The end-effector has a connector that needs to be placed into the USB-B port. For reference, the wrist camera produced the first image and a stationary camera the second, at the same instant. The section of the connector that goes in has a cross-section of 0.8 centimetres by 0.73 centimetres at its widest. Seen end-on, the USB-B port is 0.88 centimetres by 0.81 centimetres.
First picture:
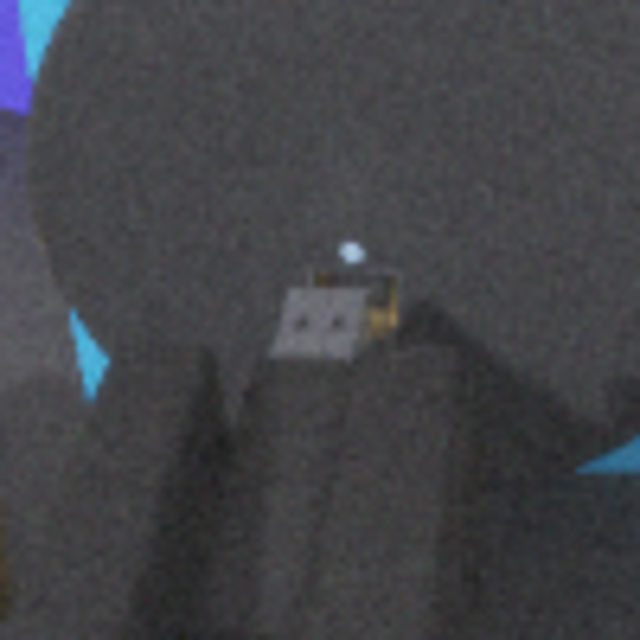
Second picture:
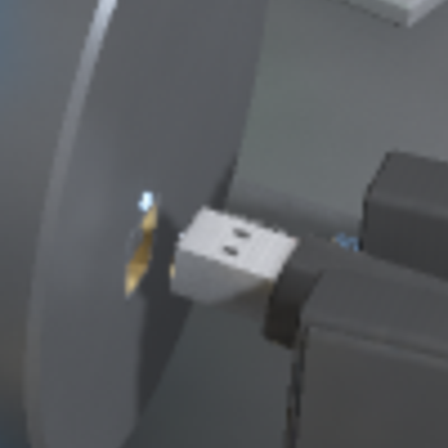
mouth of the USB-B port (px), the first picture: [356, 304]
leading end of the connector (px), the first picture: [332, 314]
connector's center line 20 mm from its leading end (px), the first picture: [301, 450]
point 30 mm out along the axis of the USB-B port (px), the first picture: [320, 488]
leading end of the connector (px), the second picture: [182, 251]
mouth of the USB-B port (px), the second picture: [140, 251]
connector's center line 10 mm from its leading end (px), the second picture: [266, 280]
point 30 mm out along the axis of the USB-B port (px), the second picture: [398, 313]
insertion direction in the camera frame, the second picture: [-0.89, -0.27, 0.37]
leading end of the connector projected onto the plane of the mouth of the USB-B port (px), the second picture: [136, 240]
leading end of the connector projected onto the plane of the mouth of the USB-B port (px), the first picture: [339, 284]
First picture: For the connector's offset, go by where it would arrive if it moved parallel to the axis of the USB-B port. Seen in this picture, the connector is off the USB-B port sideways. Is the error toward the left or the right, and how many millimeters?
Toward the left, 2 mm
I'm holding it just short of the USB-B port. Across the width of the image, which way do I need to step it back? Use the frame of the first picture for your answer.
To the right.
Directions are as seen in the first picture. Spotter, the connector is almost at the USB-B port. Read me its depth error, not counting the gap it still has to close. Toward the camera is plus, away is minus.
+2 mm
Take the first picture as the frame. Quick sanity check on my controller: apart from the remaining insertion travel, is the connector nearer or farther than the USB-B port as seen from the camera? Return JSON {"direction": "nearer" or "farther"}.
{"direction": "nearer"}
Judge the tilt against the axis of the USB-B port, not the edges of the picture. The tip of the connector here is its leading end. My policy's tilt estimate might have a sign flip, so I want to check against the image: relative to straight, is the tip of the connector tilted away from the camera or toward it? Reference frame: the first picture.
The tip is tilted toward the camera.
